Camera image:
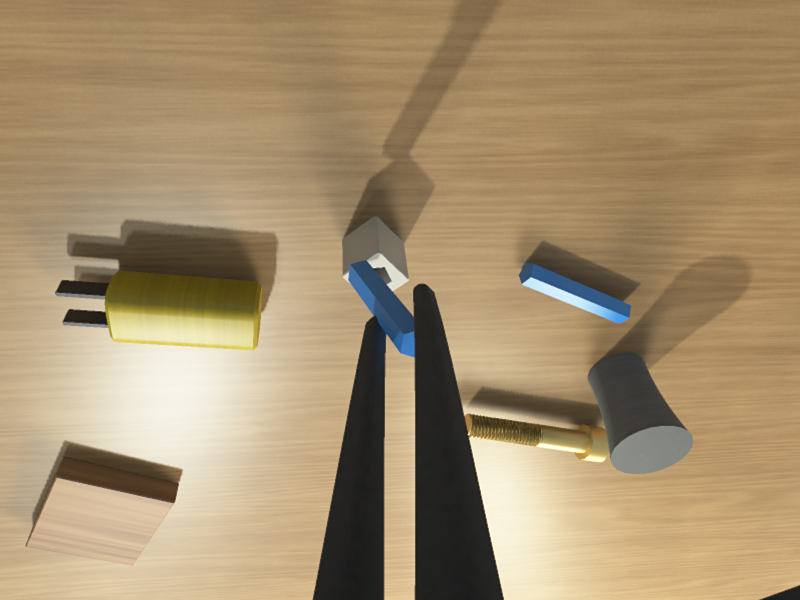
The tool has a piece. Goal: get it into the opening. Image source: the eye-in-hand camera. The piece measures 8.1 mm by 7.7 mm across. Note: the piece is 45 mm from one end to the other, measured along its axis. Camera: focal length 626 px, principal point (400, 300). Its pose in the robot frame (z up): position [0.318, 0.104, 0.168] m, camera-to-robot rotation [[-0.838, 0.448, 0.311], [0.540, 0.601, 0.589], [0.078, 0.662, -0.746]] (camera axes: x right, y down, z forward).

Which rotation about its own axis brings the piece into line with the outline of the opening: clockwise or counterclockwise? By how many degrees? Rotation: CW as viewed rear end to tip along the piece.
Clockwise, 3 degrees

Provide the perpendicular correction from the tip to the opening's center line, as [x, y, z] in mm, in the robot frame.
[-1.0, 7.2, 0.0]

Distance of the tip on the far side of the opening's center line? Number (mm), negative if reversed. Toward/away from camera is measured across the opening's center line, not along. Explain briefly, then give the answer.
Tip at (360, 272), opening at (376, 278)
Gap along the axis ≈ 3.5 mm
Pushed straight in, it lands at (359, 265)
Its miss has a component of 14.3 px closer to the camera
Scale that way ≈ 2.55 px/mm
Offset = 14.3 / 2.55 = 5.6 mm
Answer: -5.6

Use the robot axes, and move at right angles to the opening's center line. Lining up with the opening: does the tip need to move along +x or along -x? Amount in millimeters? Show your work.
Move right ≈ 4.7 mm, along [-0.85, 0.53, 0.00]
Move farther from the camera ≈ 5.6 mm, along [0.53, 0.85, 0.00]
x: 4.7 × -0.85 + 5.6 × 0.53 = -1.0 mm
Answer: -x, 1.0 mm

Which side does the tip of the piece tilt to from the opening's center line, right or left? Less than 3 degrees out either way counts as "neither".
Left

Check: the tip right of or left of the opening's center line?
Left

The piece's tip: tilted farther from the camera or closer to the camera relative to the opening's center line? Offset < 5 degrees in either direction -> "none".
Farther

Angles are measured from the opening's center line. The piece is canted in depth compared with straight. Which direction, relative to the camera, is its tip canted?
Away from the camera

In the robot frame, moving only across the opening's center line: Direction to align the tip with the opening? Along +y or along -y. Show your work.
Move right ≈ 4.7 mm, along [-0.85, 0.53, 0.00]
Move farther from the camera ≈ 5.6 mm, along [0.53, 0.85, 0.00]
y: 4.7 × 0.53 + 5.6 × 0.85 = 7.3 mm
Answer: +y

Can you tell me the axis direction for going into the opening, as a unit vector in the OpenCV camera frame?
[-0.08, -0.66, 0.75]

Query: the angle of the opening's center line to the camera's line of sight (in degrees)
40 degrees

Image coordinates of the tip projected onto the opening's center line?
(376, 285)
